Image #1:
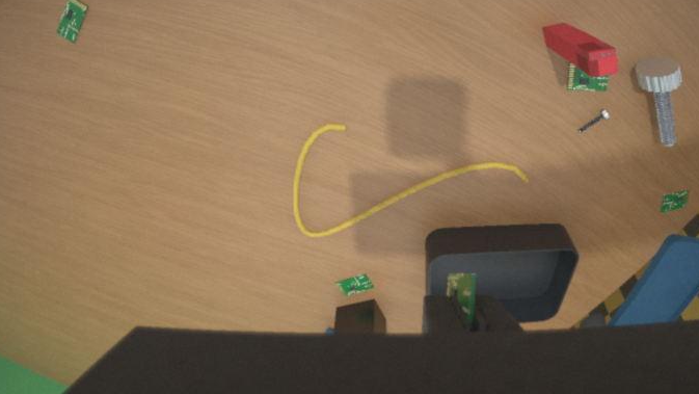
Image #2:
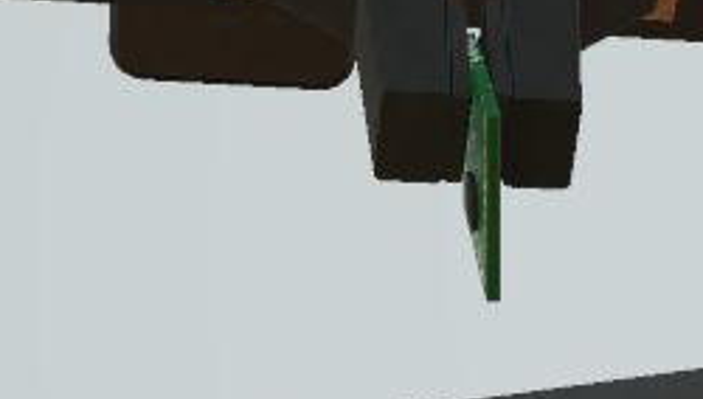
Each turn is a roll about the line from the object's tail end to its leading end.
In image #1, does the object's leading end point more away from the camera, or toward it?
away
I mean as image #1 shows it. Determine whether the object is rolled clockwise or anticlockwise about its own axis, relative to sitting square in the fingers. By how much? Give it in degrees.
clockwise, 4.4°
